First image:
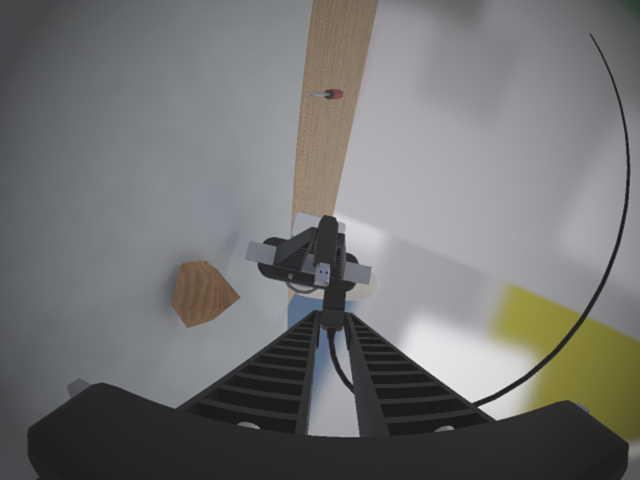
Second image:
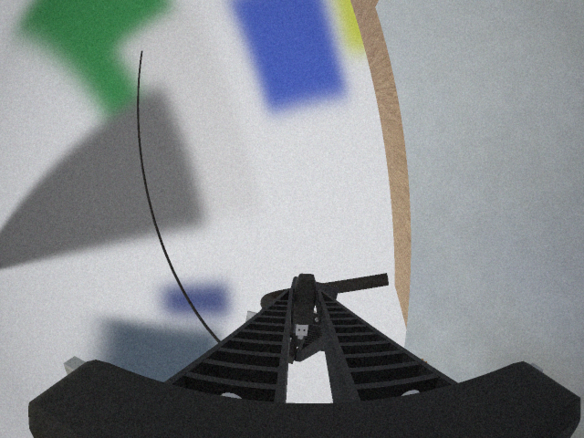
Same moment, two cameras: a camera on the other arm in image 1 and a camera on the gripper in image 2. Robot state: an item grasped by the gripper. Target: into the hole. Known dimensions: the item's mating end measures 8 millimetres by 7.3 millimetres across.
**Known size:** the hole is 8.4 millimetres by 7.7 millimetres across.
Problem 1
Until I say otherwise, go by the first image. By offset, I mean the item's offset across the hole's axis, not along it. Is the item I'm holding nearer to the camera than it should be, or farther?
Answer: It's nearer than it should be.
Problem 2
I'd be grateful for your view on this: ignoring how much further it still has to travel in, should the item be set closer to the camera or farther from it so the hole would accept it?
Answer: farther
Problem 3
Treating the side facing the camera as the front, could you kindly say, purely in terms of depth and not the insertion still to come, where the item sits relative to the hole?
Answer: In front of it
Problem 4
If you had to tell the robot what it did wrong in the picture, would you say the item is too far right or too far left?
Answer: I'd say it's too far left.
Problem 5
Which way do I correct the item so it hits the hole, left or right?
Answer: right
